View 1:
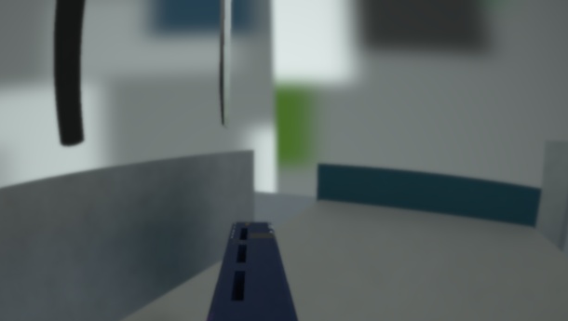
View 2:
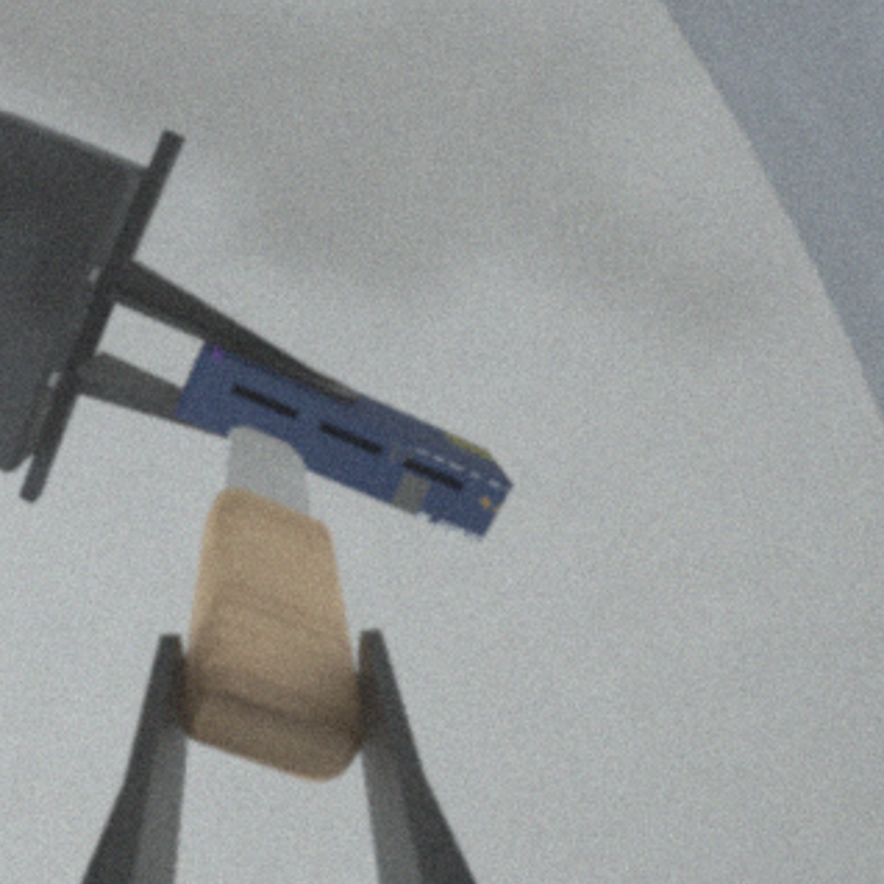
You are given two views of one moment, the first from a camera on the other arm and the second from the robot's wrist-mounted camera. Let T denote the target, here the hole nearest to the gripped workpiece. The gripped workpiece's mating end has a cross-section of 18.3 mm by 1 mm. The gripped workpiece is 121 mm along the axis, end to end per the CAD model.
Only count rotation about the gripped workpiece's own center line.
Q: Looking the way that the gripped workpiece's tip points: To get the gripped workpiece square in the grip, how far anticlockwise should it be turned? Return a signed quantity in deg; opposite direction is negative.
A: 26
